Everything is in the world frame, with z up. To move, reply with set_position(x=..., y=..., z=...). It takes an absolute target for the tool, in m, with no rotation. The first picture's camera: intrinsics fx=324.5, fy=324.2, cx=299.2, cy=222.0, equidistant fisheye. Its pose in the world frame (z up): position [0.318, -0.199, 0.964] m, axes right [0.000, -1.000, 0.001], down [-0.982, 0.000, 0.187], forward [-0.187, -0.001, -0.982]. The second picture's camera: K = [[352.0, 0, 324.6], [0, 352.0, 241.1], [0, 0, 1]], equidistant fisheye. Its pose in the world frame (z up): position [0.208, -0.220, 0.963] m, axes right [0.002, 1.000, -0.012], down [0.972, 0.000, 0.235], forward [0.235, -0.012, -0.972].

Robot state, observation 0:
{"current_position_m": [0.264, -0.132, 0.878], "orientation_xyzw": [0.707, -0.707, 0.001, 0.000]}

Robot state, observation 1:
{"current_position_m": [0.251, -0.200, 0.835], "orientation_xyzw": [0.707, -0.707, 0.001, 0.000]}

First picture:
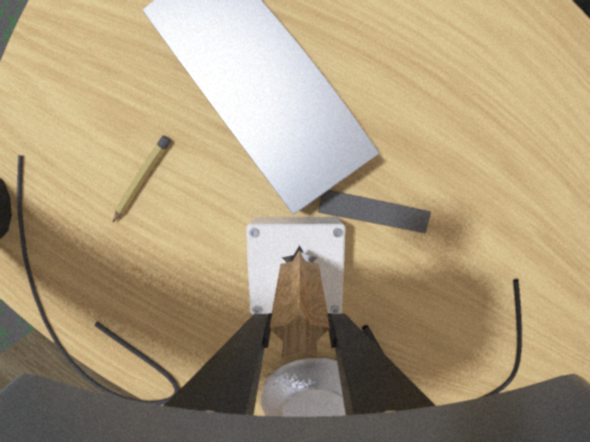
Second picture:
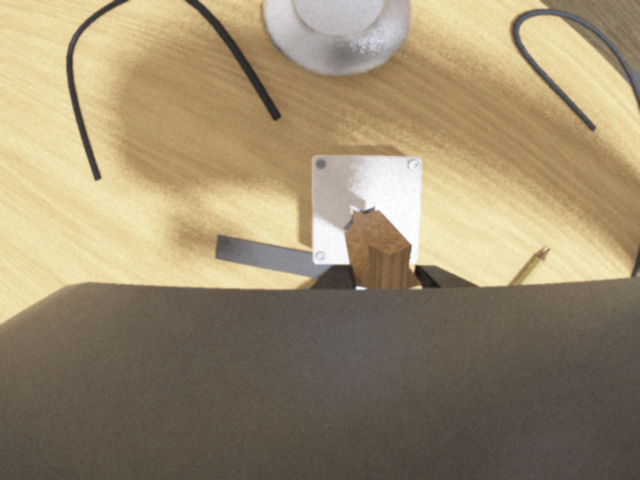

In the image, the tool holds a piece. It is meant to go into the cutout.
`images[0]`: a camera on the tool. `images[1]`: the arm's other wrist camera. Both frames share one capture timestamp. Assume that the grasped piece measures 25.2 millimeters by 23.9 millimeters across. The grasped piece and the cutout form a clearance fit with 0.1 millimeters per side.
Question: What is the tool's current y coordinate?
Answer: -0.200 m
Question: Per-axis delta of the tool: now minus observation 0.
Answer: [-0.013, -0.068, -0.043]
